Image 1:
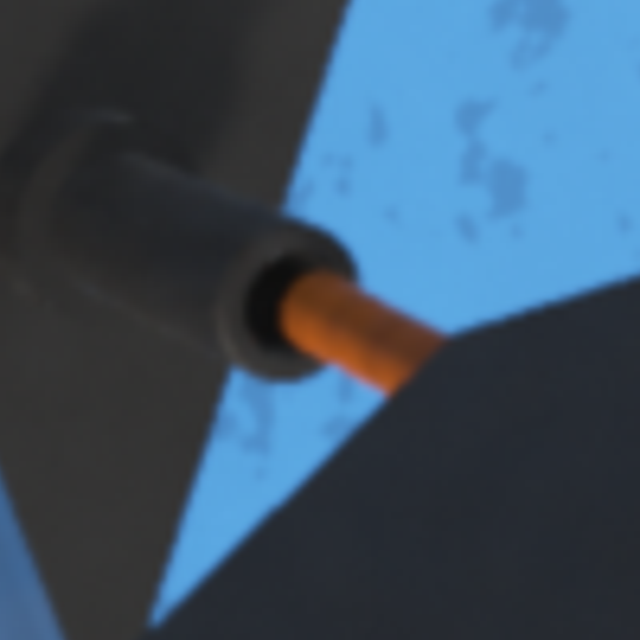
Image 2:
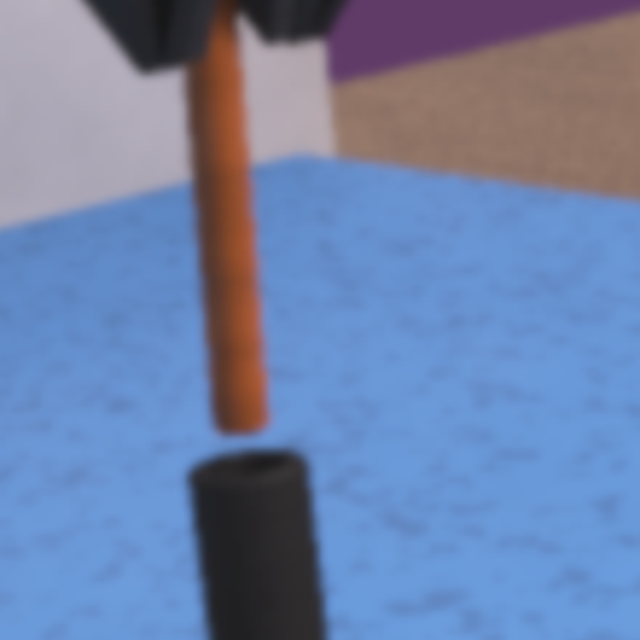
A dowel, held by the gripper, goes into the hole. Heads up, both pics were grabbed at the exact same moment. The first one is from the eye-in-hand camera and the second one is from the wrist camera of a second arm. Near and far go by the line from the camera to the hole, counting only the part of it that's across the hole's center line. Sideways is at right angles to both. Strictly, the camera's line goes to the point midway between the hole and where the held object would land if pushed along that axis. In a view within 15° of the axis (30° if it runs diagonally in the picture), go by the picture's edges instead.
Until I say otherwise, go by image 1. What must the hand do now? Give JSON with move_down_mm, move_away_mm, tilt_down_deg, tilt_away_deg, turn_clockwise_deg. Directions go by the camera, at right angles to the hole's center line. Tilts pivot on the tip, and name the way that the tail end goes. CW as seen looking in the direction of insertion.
{"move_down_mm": 0.2, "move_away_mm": -0.2, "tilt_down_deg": -2, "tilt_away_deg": -1, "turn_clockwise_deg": 0}

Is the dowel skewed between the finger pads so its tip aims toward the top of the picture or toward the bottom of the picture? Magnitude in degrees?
2° up
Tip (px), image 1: (316, 309)
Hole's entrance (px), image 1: (293, 304)
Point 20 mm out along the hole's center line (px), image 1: (461, 380)
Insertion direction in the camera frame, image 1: [-0.48, 0.02, 0.88]
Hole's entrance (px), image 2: (247, 463)
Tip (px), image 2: (241, 430)
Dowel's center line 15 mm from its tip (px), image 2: (224, 219)
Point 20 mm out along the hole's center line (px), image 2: (213, 182)
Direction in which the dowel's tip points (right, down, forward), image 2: [0.07, 0.91, 0.40]
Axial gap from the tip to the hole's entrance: 2.3 mm
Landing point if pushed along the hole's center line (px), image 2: (245, 462)
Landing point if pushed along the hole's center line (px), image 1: (298, 301)

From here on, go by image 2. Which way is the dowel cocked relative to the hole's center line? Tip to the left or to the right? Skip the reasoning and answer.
Left
